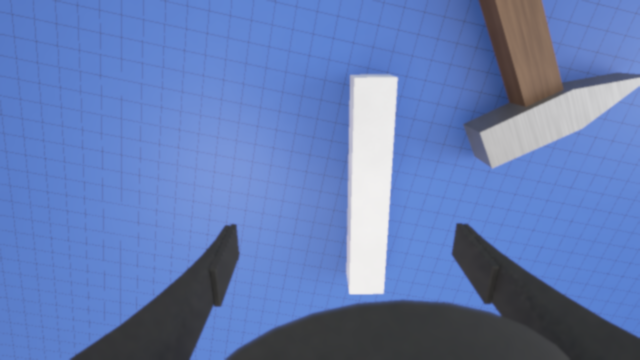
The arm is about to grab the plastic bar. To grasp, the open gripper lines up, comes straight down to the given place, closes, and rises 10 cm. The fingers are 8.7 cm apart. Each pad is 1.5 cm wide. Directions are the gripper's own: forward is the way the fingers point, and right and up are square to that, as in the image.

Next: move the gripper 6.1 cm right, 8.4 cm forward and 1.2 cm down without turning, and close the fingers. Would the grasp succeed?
No

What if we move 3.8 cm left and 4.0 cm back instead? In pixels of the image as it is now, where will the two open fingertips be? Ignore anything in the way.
(79, 310) and (375, 308)

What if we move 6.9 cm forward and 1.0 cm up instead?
(261, 163) and (411, 162)
